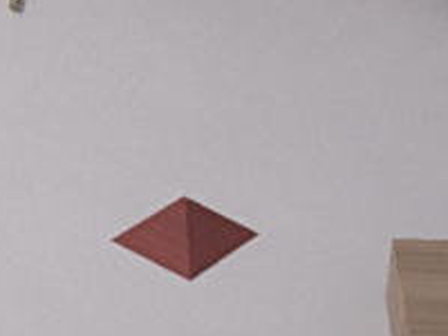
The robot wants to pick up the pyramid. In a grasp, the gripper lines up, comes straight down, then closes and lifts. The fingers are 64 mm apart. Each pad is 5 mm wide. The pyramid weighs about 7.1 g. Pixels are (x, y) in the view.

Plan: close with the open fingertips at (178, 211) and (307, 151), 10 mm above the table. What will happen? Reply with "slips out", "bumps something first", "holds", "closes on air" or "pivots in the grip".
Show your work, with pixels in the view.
Way in: a finger hits the pyramid at (179, 201).
Answer: bumps something first
